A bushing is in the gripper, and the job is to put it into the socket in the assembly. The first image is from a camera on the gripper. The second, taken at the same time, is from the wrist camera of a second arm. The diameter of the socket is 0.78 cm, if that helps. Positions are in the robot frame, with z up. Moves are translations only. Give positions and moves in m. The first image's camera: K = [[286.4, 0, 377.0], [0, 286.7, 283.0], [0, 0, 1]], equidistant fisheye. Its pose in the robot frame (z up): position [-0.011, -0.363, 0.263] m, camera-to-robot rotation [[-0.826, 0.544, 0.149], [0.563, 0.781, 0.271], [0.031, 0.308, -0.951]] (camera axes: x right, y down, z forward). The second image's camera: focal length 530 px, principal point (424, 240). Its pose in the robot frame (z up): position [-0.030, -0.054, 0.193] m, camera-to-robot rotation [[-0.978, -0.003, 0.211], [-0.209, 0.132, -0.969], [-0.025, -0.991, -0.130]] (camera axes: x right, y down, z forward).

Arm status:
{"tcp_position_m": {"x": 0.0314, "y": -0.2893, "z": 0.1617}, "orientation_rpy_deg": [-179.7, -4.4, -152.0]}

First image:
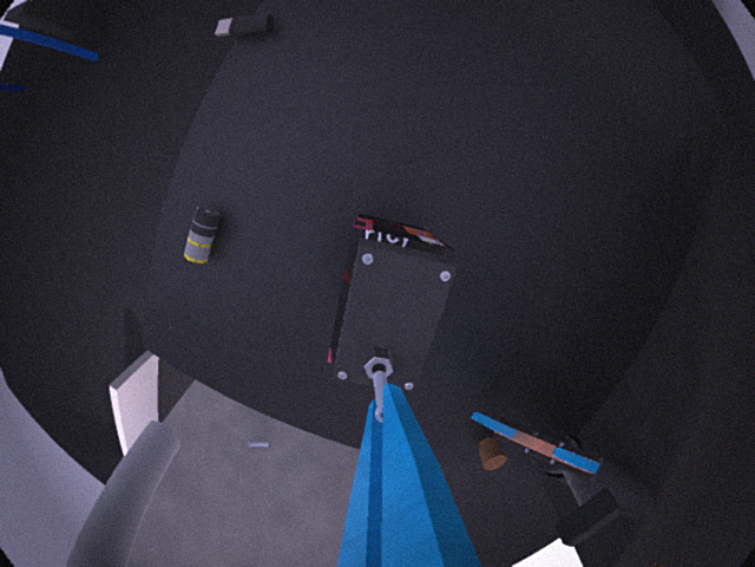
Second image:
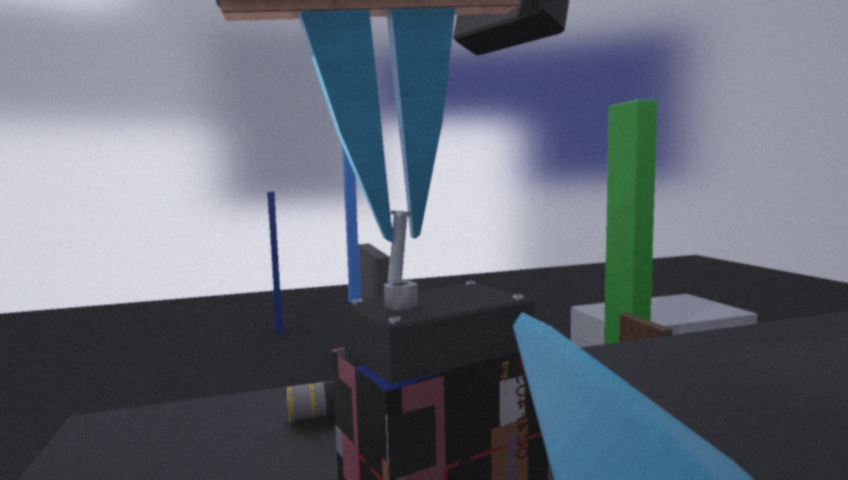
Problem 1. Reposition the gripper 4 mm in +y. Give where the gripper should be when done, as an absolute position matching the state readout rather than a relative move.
{"x": 0.0314, "y": -0.2853, "z": 0.1617}
